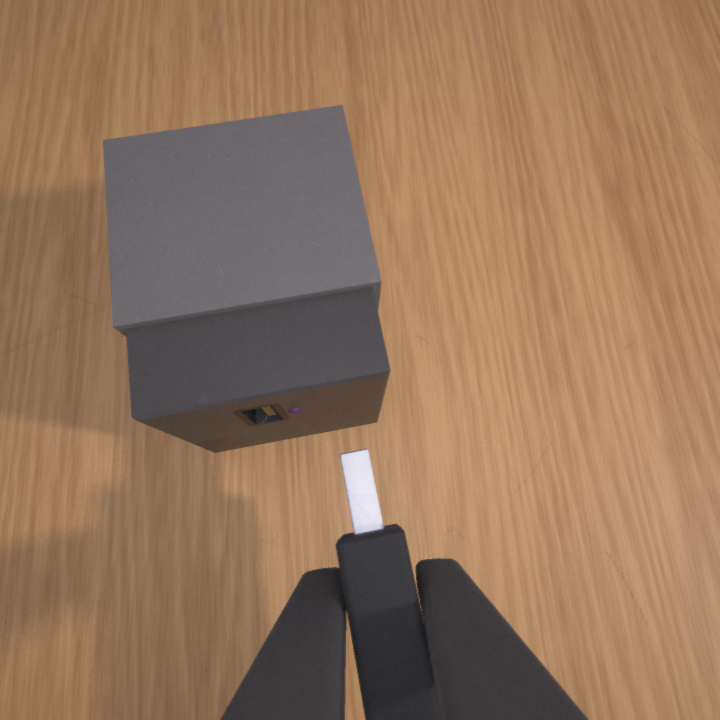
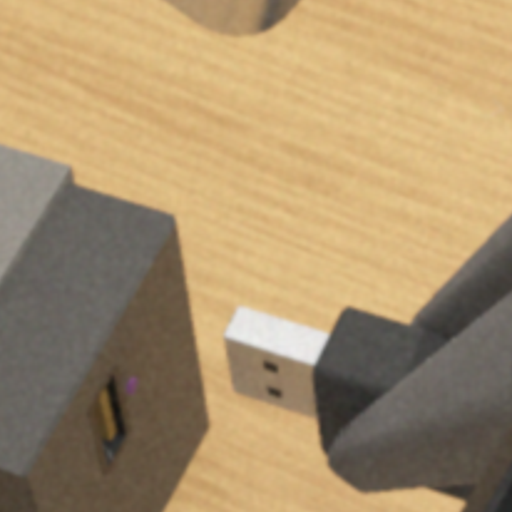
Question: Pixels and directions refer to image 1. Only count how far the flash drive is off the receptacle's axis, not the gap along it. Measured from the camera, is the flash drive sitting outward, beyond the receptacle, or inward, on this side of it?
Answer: Inward
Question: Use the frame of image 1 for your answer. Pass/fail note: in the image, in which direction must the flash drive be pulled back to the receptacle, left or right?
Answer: Left
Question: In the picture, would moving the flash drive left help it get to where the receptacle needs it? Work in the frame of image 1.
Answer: Yes
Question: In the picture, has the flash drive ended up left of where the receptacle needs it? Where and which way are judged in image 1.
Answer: No
